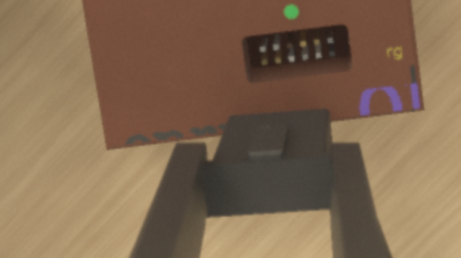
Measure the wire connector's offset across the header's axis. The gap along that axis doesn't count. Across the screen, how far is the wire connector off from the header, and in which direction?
2 mm to the left

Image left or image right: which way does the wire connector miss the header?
Image left

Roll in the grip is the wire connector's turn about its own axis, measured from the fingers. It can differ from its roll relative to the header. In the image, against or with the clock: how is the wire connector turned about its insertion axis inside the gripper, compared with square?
against the clock

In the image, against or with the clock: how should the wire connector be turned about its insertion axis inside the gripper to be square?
with the clock

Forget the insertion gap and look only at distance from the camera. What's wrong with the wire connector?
Too far from the camera.

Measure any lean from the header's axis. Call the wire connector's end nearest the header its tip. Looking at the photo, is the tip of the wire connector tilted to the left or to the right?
To the right.

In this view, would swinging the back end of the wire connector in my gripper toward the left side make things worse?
Yes

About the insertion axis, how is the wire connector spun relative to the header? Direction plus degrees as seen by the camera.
CW 2°

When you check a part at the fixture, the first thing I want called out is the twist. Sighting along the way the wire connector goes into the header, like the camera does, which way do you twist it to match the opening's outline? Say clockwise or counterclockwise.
counterclockwise
